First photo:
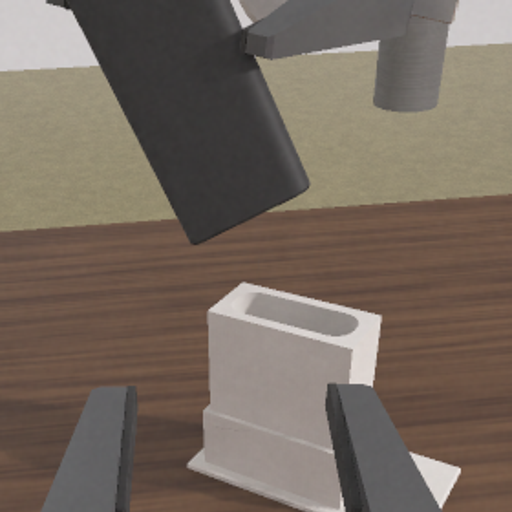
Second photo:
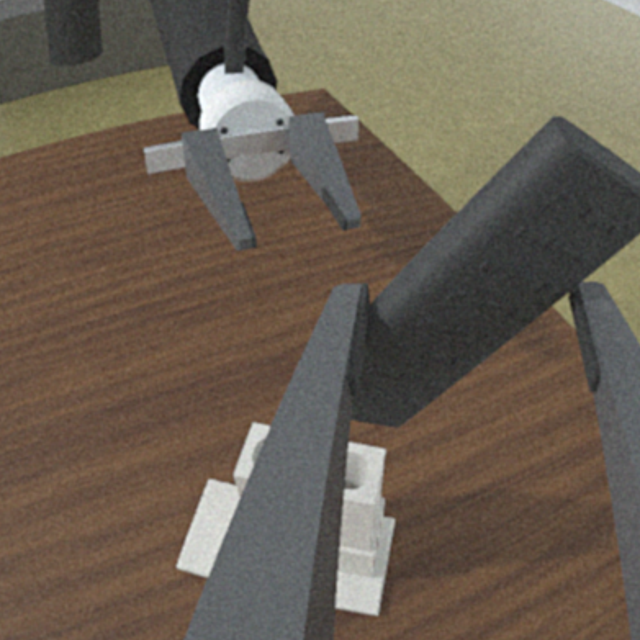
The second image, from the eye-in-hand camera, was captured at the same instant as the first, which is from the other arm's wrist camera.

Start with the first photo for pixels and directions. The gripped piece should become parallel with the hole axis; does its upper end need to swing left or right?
right
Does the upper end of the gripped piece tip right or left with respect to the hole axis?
left
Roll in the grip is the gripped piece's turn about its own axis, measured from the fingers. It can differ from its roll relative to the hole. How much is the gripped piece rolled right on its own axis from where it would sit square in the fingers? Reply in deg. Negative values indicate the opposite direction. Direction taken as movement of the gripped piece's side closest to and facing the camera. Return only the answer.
+14
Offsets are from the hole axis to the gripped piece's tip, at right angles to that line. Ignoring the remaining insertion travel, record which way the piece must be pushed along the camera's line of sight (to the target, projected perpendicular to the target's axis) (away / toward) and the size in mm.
Toward, 1.5 mm
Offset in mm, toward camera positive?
-1.5 mm
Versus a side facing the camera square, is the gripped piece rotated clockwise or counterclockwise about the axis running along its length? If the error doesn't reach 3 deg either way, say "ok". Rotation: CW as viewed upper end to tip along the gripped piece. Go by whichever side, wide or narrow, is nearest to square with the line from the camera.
clockwise
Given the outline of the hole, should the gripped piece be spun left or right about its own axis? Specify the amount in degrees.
left, 22 deg
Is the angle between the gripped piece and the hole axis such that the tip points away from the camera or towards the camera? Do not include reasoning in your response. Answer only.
towards
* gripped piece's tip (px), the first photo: [250, 216]
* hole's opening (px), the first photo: [293, 313]
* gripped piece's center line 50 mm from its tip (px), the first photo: [173, 54]
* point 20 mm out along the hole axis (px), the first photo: [296, 256]
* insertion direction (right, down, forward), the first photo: [0.02, 0.79, 0.61]
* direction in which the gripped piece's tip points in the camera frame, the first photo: [0.46, 0.82, 0.34]
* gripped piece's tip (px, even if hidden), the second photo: [351, 404]
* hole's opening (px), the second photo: [310, 462]
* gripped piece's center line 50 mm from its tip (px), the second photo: [446, 318]
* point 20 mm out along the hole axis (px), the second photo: [308, 430]
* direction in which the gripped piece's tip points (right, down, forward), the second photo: [-0.62, 0.55, 0.56]
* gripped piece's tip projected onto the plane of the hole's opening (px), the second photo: [349, 458]
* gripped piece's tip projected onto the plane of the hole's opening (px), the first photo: [249, 310]
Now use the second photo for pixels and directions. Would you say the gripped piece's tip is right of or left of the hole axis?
right
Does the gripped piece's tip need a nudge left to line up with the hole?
yes
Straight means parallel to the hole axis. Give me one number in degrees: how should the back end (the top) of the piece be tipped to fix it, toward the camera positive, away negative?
-6°
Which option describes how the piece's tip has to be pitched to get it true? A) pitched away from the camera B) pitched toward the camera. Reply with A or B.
B
